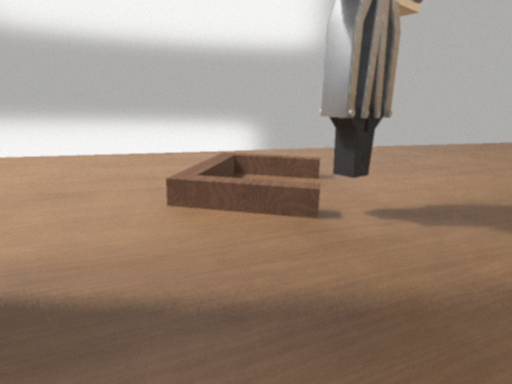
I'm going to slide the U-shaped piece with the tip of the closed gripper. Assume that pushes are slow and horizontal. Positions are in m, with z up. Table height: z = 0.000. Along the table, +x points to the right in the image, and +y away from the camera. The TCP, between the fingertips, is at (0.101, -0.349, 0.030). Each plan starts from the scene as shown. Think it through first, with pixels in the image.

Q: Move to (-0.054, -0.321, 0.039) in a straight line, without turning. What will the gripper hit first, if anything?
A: Path of the gripper's tip: (350, 174) to (148, 151)
Height above the table: 0.030 m to 0.039 m
Nothing is in the way.
Answer: Nothing

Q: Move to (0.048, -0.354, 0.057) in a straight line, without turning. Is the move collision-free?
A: Path of the gripper's tip: (350, 174) to (279, 135)
Height above the table: 0.030 m to 0.057 m
Nothing is in the way.
Answer: Yes

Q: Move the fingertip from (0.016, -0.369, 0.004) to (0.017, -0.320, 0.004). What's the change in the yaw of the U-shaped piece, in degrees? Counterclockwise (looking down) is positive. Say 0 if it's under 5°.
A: Center of mass: (241, 175)
Path: (231, 214) to (237, 195)
The line of the push goes through the center of mass.
That leaves almost no lever to turn it.
Answer: 0
